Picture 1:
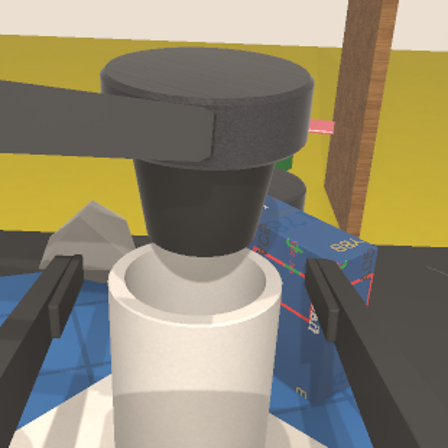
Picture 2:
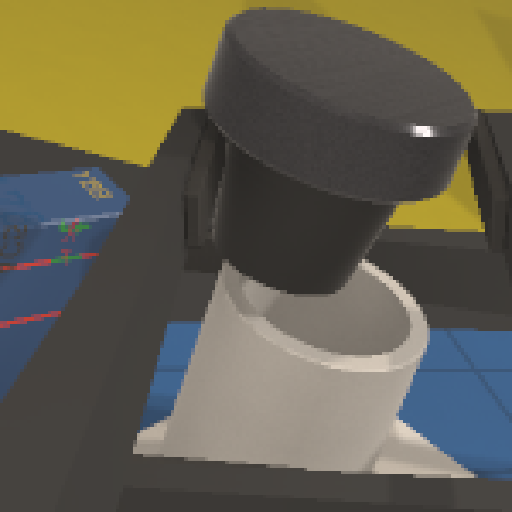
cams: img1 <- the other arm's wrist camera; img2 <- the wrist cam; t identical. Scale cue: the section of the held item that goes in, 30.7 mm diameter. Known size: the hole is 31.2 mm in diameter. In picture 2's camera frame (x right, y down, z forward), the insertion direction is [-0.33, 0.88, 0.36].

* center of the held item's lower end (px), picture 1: [201, 230]
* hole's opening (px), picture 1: [195, 276]
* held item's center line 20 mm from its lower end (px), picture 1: [204, 147]
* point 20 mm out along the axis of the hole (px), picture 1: [198, 192]
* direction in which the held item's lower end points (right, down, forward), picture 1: [-0.04, 0.87, 0.50]
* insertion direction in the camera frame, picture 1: [-0.03, 0.88, 0.48]
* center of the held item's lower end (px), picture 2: [281, 252]
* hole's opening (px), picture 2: [326, 298]
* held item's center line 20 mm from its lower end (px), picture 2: [320, 152]
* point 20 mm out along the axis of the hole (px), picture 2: [364, 201]
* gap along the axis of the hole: 6.3 mm
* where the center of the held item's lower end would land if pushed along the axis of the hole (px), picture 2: [270, 282]
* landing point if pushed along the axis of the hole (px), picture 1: [200, 254]
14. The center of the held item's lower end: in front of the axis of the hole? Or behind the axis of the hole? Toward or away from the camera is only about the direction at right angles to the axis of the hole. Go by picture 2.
in front
